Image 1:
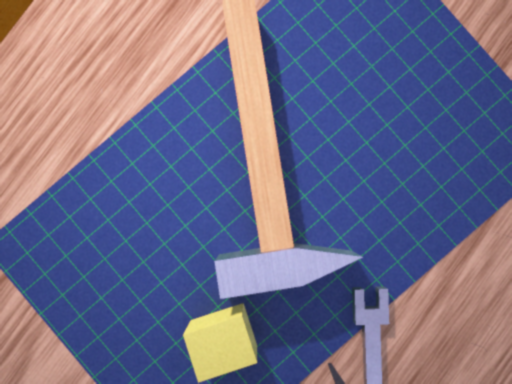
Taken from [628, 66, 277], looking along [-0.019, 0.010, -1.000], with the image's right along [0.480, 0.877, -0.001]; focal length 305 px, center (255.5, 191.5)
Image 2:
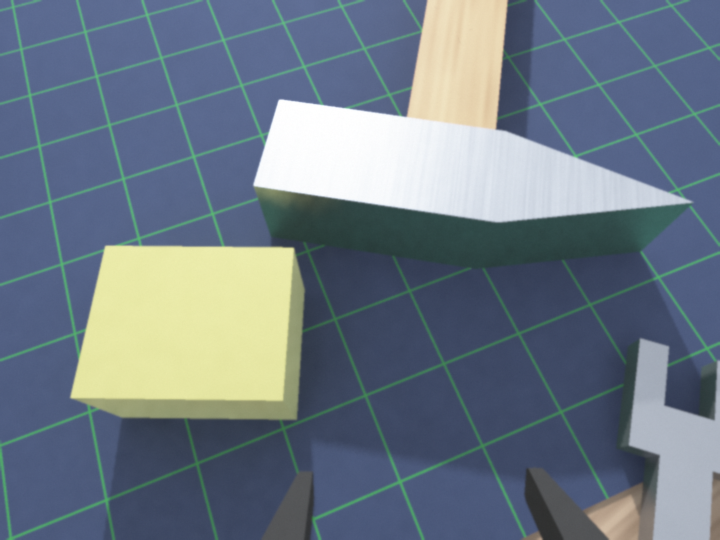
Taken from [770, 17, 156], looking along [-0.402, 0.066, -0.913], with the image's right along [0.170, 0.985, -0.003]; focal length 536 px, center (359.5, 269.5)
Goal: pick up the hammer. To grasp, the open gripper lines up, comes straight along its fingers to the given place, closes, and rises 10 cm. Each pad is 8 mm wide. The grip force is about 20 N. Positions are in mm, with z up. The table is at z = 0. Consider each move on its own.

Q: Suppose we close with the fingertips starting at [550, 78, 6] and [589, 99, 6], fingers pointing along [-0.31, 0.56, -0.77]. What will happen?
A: A finger hits the hammer on the way in.

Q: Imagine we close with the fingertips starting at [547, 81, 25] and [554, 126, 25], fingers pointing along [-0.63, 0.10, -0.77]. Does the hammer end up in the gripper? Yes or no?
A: No
